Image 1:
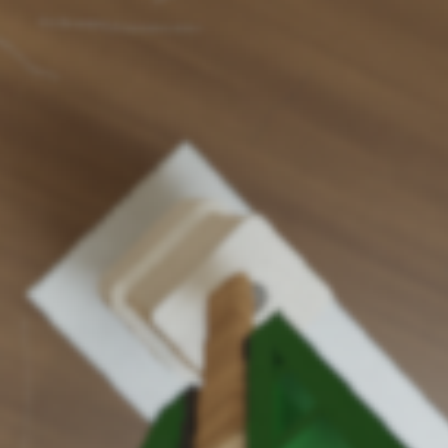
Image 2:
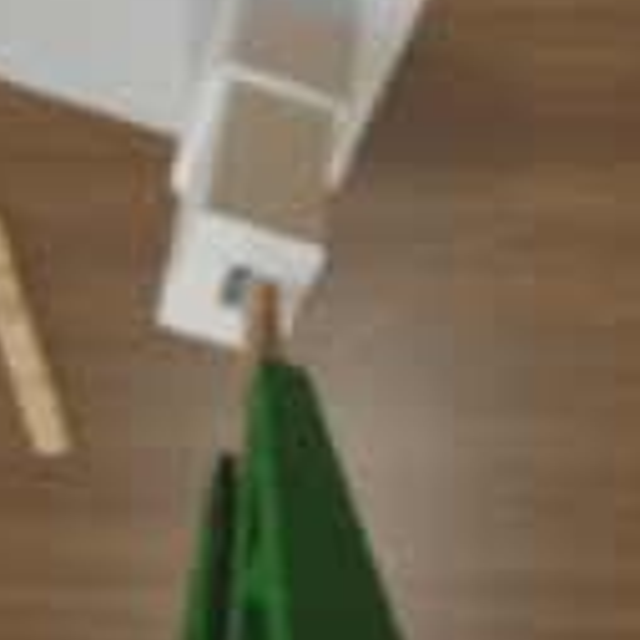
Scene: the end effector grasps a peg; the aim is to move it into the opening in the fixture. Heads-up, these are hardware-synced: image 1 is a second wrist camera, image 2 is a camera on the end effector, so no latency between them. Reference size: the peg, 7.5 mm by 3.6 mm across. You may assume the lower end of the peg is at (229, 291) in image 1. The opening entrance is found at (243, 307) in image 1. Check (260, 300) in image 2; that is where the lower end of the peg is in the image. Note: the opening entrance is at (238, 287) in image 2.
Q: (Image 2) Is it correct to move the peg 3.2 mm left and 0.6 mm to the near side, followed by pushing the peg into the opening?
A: Not yet. Swing the peg's back end 4° left and 16° to the far side, pivoting on its tip. Then make that move, and slide it straight in.

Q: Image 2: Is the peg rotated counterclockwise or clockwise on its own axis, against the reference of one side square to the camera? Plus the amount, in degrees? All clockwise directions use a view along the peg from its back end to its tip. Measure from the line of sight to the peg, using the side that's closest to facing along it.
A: Can't tell exactly from this view: somewhere between 24° clockwise and 4° counterclockwise. A closer look or another angle would help.
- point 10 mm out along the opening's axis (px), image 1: (260, 314)
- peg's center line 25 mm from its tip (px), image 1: (228, 349)
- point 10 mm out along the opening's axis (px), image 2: (230, 340)
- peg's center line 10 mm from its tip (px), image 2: (261, 336)
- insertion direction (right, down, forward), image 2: [0.10, -0.72, 0.69]
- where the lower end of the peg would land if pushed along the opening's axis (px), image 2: (261, 294)
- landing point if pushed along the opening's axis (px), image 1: (227, 290)
